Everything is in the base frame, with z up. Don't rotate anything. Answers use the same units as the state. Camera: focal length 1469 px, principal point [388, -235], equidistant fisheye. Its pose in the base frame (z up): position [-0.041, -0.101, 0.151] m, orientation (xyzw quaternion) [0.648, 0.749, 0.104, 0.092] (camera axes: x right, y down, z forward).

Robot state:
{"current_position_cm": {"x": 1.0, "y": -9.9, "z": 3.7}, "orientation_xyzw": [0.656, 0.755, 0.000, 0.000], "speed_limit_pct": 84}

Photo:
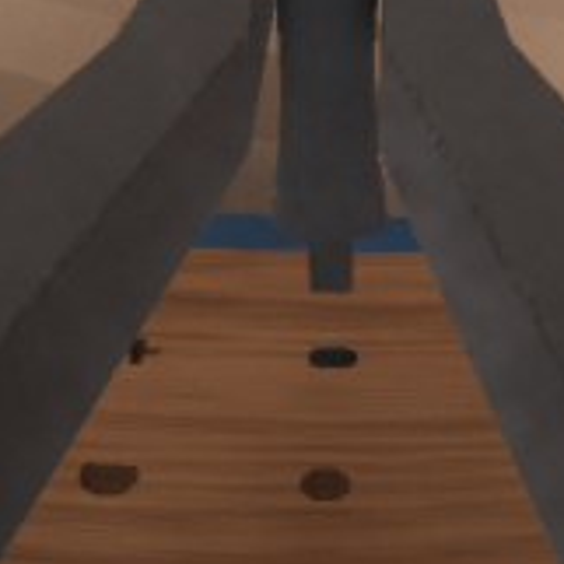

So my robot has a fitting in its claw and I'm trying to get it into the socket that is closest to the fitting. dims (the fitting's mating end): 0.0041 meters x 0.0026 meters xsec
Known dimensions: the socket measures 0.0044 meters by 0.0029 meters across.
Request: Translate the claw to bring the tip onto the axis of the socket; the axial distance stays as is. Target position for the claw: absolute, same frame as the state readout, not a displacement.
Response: {"x": 1.0, "y": -9.9, "z": 3.7}

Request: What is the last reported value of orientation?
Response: [0.656, 0.755, 0.000, 0.000]
